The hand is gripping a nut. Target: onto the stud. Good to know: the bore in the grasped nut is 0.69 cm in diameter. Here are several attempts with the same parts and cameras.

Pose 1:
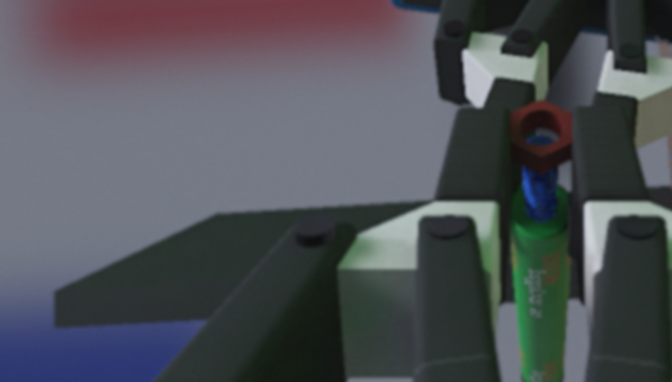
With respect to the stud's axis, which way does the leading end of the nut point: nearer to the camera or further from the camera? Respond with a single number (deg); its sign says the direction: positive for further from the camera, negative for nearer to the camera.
-5.7
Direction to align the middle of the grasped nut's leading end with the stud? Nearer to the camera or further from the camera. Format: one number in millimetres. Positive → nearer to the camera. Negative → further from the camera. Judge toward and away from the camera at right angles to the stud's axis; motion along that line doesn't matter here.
0.3
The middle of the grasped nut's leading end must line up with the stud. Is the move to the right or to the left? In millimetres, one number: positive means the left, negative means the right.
0.0
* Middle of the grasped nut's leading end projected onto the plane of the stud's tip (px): (540, 148)

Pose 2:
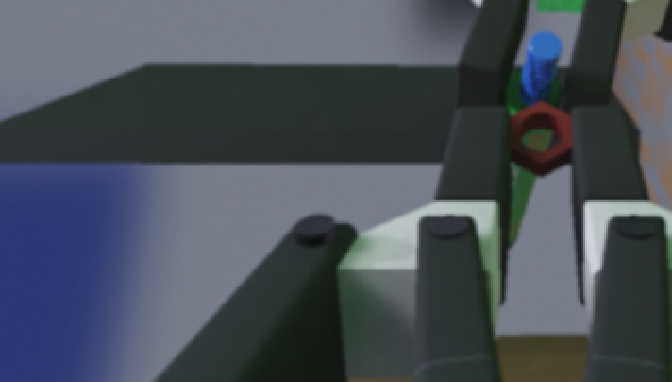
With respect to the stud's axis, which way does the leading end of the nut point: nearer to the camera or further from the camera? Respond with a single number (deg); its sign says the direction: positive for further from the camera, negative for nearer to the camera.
-7.2
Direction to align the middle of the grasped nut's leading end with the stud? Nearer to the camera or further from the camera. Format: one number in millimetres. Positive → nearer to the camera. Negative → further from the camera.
-18.9
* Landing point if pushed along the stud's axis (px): (540, 150)

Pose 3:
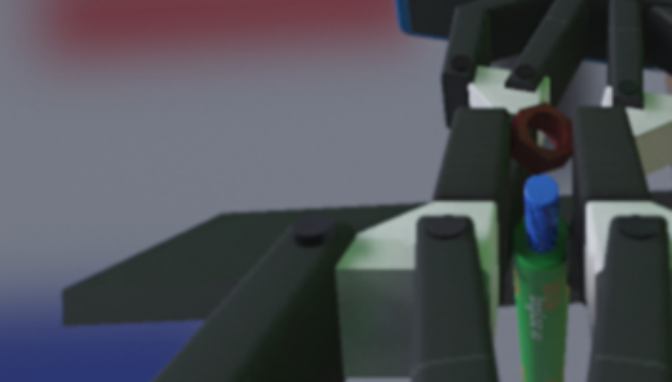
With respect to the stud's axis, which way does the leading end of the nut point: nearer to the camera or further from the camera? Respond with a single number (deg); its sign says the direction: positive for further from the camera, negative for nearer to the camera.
-4.7
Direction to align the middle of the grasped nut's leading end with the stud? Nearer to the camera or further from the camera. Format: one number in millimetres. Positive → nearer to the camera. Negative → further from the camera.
1.1
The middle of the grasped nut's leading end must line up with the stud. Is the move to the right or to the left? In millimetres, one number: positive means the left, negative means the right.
-1.0
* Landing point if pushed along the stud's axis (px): (535, 183)

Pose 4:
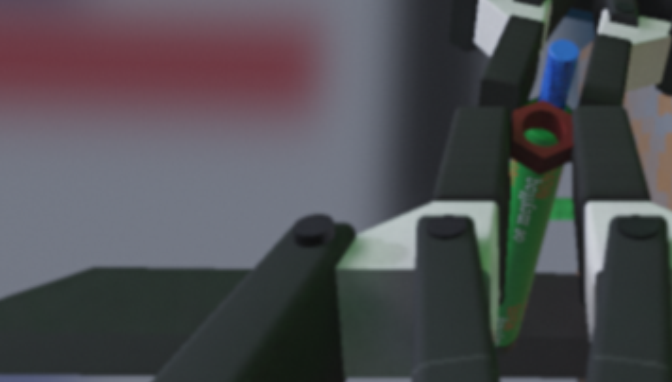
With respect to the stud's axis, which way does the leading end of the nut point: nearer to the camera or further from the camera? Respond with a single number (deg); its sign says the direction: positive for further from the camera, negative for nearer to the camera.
1.6
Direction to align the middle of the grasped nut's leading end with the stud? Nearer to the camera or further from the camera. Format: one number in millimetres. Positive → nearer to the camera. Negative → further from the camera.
-28.3
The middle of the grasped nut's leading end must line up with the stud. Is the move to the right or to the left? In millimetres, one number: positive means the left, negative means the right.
-0.5
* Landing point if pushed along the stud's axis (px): (534, 168)

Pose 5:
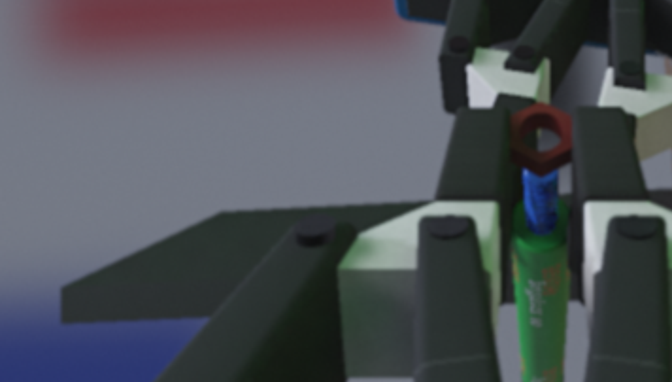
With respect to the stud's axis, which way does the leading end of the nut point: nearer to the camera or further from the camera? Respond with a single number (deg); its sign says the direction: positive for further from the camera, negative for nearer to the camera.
0.0
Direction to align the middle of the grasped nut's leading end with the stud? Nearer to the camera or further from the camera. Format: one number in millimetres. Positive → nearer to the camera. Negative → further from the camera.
0.0
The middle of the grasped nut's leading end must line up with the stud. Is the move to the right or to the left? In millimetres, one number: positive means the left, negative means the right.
0.0
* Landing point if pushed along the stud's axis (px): (541, 167)

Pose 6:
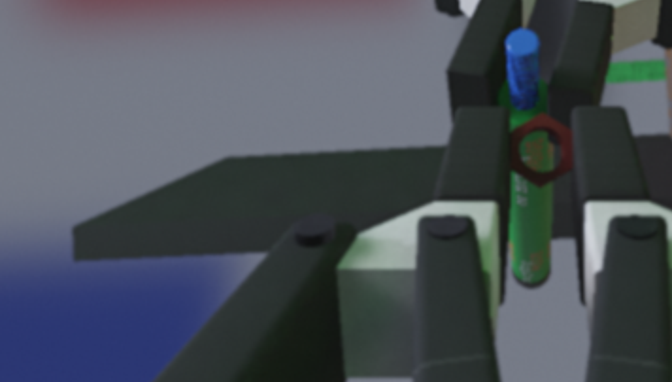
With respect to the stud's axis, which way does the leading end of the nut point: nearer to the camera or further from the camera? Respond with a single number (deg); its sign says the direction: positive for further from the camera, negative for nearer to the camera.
18.6
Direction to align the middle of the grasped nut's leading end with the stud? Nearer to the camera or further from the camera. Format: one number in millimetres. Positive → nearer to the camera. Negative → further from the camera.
-23.4
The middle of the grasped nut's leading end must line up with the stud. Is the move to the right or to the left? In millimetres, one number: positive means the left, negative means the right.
2.5
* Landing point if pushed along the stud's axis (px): (540, 160)

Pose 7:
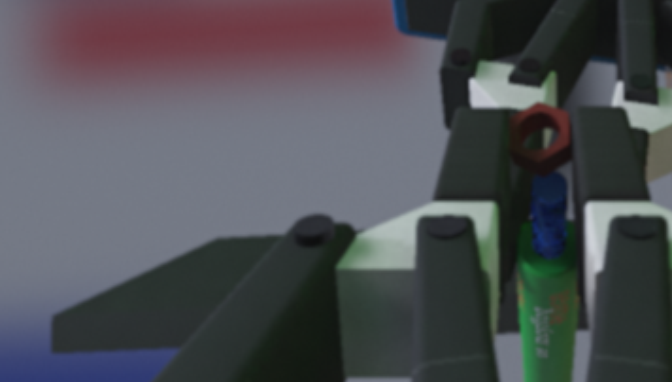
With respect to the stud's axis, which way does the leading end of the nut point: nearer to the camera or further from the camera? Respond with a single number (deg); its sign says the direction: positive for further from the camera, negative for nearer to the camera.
0.7
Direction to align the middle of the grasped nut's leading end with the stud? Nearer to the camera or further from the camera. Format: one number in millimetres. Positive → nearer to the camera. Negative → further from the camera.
6.2
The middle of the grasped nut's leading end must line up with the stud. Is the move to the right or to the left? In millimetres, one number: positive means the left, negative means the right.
-1.0
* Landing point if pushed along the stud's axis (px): (543, 150)

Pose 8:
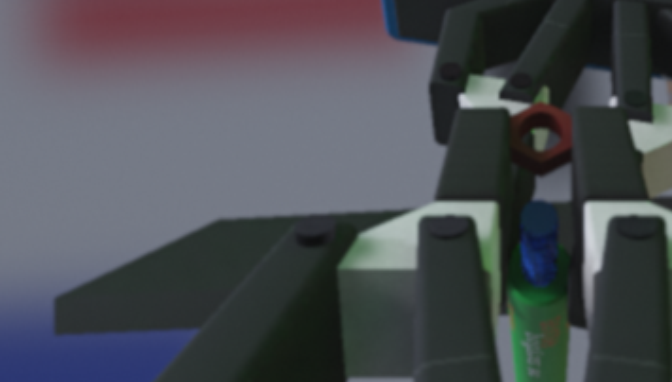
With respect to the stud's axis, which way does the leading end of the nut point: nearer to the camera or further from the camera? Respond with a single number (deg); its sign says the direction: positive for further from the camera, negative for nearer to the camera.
-0.6
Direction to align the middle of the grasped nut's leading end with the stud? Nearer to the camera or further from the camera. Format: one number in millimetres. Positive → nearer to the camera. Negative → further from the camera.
11.6
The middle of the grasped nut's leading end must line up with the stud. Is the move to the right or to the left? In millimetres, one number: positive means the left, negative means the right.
0.5
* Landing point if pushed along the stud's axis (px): (541, 148)
